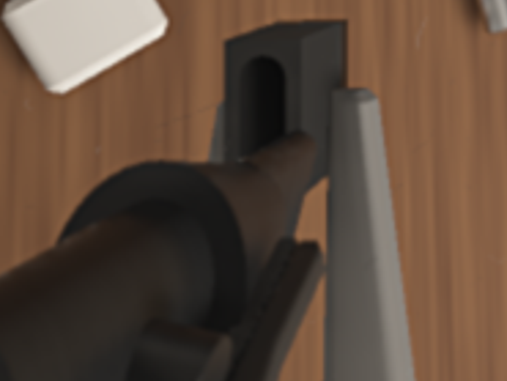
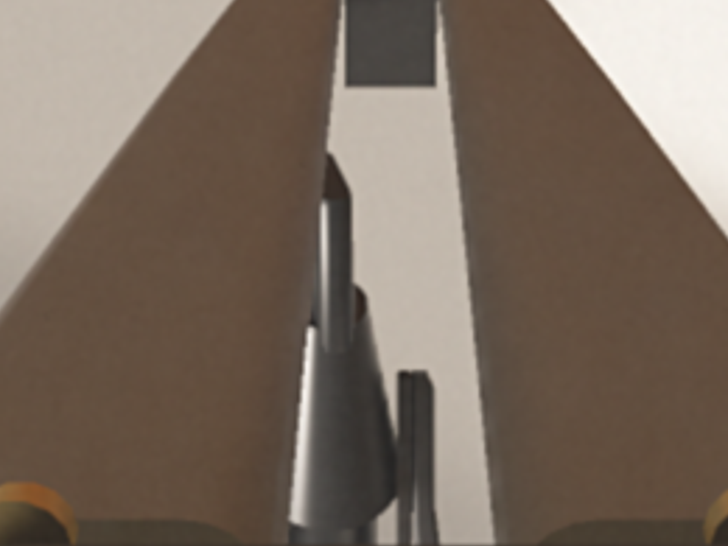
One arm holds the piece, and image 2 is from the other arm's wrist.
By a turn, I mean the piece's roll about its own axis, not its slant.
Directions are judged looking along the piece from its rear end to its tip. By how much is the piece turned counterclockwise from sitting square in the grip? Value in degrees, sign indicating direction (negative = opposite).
-14
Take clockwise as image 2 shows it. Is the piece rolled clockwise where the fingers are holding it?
No
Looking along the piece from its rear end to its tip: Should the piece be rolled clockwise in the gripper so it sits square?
No
